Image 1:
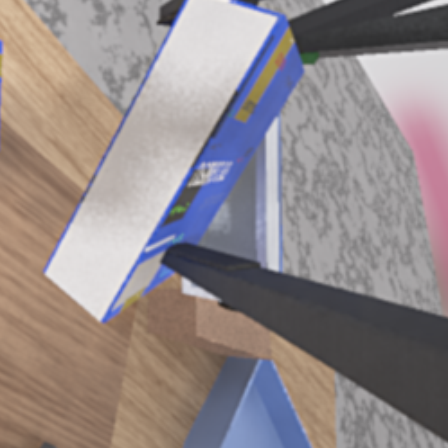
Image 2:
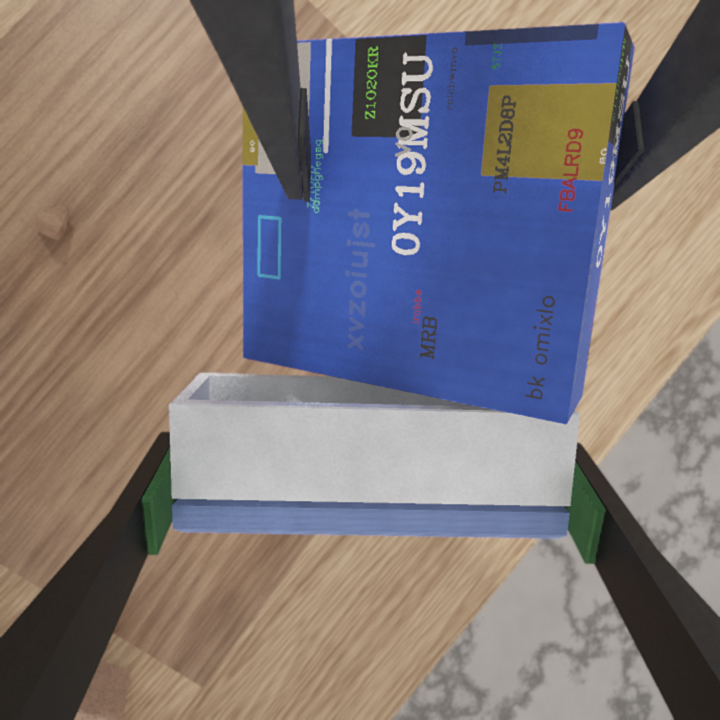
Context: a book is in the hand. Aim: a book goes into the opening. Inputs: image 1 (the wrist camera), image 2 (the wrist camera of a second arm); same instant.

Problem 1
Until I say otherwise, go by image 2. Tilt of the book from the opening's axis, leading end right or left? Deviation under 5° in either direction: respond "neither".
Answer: neither
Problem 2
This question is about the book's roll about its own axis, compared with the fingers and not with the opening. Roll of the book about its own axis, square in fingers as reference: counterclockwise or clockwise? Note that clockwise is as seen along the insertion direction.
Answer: clockwise
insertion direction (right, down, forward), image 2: [-0.03, 0.98, 0.20]
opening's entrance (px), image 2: (373, 391)
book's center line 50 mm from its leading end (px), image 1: (178, 161)
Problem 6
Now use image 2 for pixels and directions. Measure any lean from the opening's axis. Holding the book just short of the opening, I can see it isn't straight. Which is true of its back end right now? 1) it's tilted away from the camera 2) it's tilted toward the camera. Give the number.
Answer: 2
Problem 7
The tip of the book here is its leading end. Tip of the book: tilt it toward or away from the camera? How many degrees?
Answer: Toward, 4°
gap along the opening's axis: 3.4 mm
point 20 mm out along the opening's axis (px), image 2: (376, 314)
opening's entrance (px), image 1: (221, 180)
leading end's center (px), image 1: (213, 161)
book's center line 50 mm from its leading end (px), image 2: (416, 180)
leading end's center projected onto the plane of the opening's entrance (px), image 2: (402, 389)
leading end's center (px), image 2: (403, 377)
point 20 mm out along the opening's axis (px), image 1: (206, 182)
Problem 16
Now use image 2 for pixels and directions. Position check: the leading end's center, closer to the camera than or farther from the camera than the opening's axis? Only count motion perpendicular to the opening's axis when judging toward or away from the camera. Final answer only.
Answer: farther
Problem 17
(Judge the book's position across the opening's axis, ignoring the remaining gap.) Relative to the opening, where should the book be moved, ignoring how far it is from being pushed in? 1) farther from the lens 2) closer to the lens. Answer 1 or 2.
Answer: 2
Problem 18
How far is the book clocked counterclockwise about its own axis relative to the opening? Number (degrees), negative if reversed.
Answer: -28
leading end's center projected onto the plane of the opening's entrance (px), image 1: (215, 161)
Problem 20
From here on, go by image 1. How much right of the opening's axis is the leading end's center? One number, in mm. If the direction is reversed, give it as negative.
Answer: -2.0
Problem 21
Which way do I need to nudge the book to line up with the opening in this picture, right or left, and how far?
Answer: Right, 2.0 mm
